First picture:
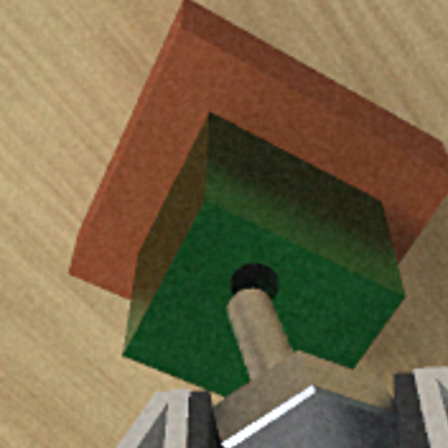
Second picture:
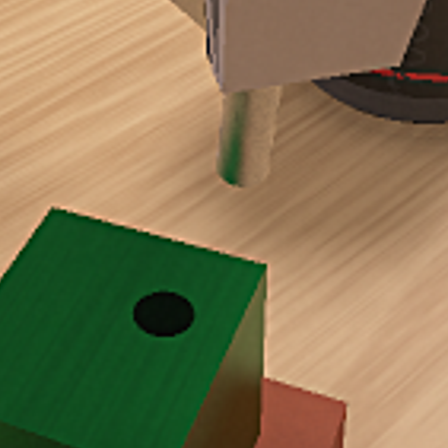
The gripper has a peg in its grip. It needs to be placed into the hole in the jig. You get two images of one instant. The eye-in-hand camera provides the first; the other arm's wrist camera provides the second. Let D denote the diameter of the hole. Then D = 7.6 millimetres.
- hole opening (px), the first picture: [254, 284]
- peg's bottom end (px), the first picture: [249, 309]
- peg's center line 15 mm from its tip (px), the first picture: [274, 372]
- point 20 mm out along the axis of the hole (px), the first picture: [257, 361]
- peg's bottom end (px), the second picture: [241, 166]
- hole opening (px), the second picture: [163, 313]
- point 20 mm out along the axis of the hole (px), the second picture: [160, 187]
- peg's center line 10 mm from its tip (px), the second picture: [250, 105]
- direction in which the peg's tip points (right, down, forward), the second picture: [0.00, 0.72, 0.69]
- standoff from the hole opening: 21.4 mm
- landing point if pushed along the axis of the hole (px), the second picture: [238, 302]
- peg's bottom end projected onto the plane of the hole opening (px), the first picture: [248, 229]

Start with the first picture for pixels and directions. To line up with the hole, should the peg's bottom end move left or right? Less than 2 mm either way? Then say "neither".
neither

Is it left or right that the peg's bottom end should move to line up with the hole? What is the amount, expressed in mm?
0.8 mm right

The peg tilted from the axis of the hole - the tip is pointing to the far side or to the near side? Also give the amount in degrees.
2° to the far side

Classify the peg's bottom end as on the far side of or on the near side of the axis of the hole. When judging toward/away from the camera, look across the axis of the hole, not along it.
near side

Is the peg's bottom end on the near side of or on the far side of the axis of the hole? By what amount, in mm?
9.3 mm to the near side

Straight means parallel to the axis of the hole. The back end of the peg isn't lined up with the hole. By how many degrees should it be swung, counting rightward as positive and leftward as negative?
-11°

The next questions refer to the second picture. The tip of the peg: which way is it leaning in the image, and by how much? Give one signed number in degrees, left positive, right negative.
4°

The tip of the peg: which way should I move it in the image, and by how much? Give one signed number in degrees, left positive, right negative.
-4°
